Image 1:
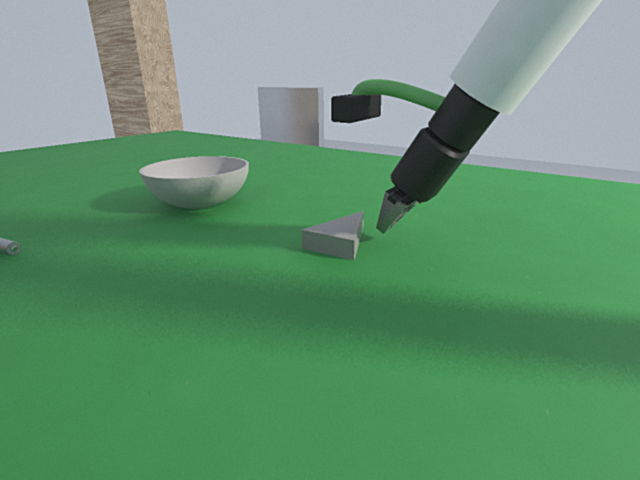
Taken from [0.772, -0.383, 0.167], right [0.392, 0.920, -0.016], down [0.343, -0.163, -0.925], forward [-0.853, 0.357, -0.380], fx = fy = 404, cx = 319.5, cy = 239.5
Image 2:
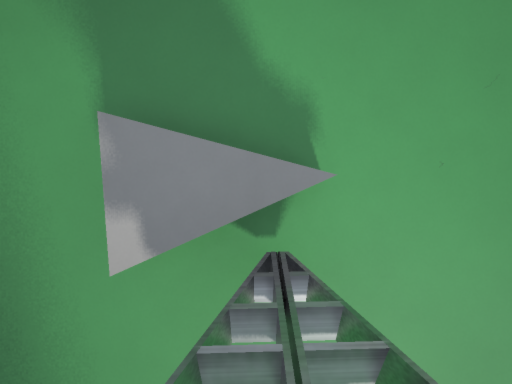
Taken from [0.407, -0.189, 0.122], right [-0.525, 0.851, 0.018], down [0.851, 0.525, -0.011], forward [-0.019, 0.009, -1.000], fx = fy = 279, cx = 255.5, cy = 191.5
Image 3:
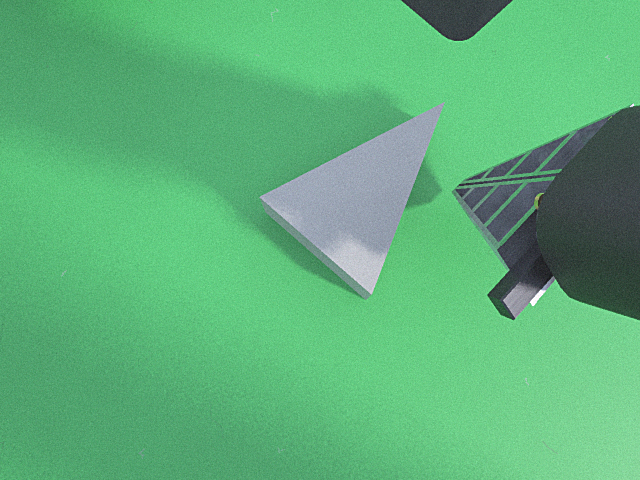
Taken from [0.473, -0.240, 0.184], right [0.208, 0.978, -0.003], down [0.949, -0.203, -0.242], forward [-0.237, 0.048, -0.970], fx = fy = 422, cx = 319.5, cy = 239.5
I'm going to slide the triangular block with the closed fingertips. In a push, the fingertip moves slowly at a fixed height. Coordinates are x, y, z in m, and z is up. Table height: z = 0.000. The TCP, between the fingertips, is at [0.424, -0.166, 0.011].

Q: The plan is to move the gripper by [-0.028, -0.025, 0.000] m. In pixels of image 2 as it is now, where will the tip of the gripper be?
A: [260, 167]

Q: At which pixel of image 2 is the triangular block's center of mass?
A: [188, 187]

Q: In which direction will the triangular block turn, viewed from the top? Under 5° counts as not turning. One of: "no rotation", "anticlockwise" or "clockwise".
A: anticlockwise

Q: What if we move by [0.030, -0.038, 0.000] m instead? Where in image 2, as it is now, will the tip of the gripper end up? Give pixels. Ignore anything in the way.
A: [154, 276]

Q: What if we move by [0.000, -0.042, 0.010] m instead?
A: [180, 206]

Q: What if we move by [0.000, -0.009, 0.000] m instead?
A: [258, 249]
